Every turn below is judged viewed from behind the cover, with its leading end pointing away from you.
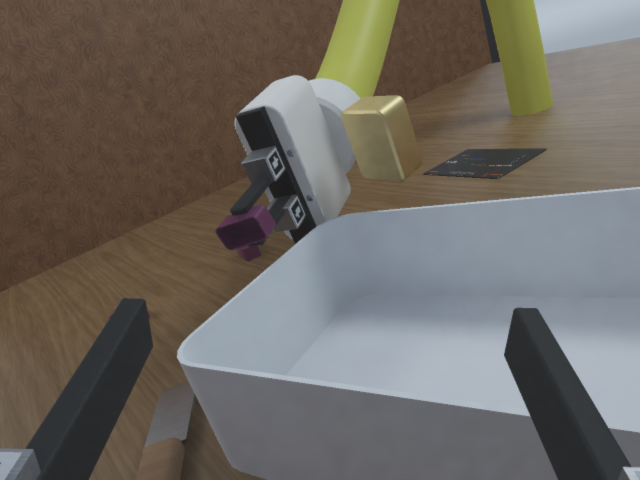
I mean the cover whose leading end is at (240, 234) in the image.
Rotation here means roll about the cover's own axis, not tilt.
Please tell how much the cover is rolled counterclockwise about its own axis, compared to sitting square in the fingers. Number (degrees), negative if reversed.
-8
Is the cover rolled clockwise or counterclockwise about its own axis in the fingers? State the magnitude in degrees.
8° clockwise
